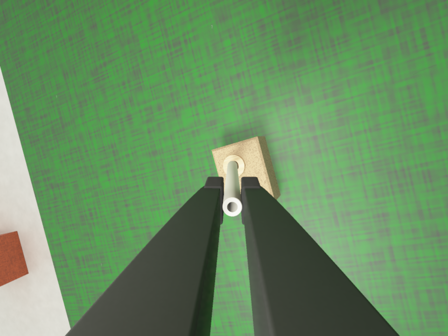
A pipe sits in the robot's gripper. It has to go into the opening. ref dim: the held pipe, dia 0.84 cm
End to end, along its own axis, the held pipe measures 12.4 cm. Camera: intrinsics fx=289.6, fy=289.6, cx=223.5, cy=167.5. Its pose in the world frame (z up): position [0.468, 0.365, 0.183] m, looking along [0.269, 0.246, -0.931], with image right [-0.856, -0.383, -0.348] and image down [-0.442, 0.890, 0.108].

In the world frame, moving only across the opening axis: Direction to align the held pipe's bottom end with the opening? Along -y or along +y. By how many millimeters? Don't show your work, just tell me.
2.8 mm +y
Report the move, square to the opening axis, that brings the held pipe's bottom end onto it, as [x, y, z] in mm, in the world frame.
[2.0, 2.8, 0.0]
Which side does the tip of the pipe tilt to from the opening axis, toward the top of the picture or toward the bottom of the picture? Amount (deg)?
8° up
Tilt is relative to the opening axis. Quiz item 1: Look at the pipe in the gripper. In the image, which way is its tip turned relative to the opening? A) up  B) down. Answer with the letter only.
A
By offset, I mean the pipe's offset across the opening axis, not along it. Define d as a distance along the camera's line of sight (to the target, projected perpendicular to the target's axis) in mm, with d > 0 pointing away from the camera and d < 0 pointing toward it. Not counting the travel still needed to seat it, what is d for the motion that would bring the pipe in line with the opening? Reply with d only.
3.4
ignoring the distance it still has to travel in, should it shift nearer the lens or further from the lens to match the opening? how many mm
further from the lens, 3.4 mm
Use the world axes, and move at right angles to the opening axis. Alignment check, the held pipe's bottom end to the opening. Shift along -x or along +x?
+x
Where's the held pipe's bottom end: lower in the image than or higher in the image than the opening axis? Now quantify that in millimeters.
0.7 mm higher
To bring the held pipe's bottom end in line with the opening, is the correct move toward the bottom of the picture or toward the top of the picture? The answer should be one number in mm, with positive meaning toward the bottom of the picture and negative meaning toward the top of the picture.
+0.7
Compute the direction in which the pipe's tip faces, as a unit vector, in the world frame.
[0.31, 0.10, -0.95]
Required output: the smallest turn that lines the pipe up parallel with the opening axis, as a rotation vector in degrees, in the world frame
[-6, 18, 0]
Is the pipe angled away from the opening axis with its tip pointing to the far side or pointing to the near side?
far side
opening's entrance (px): (233, 166)
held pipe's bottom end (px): (232, 165)
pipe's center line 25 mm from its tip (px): (232, 170)
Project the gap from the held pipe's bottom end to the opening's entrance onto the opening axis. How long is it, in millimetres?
Can't tell exactly from this far: roughly 0 to 21 mm. A closer look would help.
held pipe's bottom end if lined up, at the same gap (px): (229, 167)
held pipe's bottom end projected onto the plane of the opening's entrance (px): (236, 164)
